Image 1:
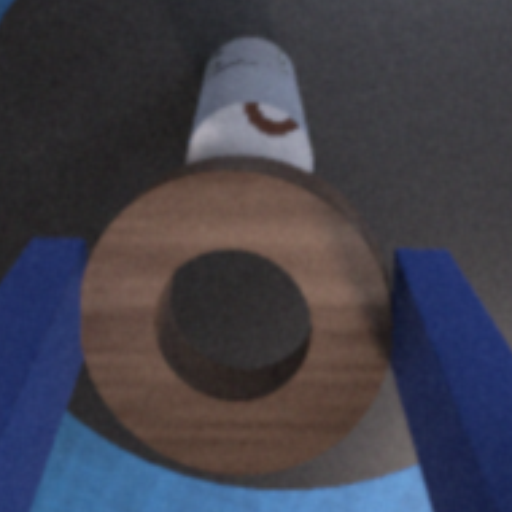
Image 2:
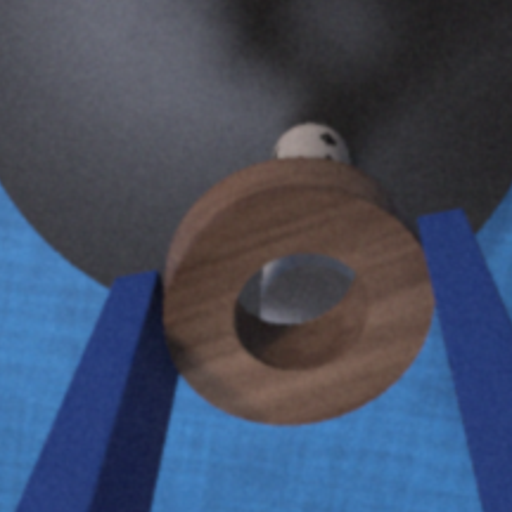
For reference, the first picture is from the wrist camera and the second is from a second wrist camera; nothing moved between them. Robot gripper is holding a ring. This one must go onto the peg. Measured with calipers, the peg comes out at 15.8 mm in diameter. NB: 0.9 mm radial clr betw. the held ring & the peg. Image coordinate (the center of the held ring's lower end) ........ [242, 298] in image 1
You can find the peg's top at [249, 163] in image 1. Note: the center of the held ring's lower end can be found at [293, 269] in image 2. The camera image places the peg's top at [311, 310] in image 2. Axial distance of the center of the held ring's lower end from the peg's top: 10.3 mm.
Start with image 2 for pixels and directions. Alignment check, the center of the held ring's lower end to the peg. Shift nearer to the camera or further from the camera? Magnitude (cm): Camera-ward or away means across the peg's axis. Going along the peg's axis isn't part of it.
1.35 cm further

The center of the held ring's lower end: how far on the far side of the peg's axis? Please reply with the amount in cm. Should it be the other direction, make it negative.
-1.35

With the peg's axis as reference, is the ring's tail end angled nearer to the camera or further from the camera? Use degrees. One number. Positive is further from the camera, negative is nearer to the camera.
3

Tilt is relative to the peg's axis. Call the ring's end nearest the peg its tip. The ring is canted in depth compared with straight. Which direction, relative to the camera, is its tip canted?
Toward the camera

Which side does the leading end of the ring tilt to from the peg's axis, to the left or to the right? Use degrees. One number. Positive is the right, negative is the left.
-8

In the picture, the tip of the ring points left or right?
left

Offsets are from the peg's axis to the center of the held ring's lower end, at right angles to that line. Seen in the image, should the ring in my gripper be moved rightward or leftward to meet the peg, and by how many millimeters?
Rightward, 2.8 mm

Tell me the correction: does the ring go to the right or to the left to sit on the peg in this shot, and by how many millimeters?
To the right, 2.8 millimeters
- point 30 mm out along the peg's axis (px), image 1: [249, 247]
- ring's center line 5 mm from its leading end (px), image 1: [237, 312]
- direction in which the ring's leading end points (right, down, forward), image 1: [0.13, -0.15, 0.98]
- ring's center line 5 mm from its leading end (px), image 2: [297, 291]
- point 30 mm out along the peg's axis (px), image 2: [312, 461]
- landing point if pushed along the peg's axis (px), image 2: [294, 230]
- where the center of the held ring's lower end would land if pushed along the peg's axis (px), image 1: [243, 266]

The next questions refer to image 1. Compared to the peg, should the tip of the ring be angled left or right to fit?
Left.

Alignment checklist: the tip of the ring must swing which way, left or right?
left
